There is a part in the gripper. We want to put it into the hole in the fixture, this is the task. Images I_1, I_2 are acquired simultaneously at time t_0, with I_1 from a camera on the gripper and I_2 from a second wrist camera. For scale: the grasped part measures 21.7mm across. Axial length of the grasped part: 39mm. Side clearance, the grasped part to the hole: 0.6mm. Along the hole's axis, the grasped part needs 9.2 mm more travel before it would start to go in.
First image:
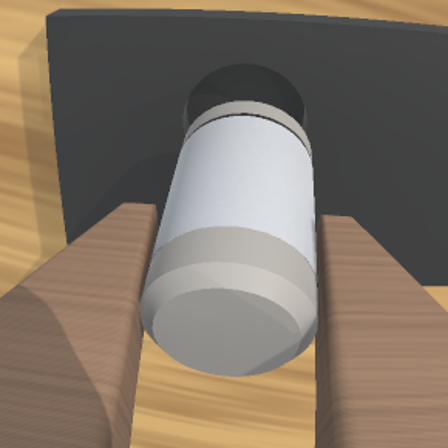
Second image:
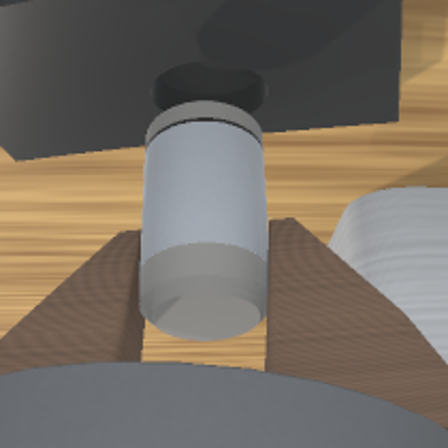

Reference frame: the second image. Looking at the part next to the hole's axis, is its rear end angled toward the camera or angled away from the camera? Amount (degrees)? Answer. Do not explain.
11 degrees toward
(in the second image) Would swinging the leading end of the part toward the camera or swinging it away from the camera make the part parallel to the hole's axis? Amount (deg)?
11 degrees toward
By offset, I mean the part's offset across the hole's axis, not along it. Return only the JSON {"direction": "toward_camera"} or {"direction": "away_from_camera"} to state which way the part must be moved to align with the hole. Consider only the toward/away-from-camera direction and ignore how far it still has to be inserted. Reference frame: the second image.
{"direction": "away_from_camera"}
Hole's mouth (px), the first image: (244, 123)
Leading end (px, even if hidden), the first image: (247, 150)
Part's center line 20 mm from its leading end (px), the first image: (238, 230)
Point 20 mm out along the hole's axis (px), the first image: (242, 170)
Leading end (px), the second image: (204, 131)
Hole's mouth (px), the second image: (209, 93)
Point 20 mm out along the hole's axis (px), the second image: (209, 186)
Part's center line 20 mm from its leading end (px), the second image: (204, 220)
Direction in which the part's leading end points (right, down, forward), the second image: [-0.06, -0.87, 0.49]
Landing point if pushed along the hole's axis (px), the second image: (204, 90)
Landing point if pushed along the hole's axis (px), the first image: (248, 130)
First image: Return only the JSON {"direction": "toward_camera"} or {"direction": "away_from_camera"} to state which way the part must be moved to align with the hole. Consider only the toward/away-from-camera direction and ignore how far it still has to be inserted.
{"direction": "toward_camera"}
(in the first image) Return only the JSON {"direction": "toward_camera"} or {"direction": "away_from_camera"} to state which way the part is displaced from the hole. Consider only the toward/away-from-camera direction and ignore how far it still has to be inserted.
{"direction": "away_from_camera"}
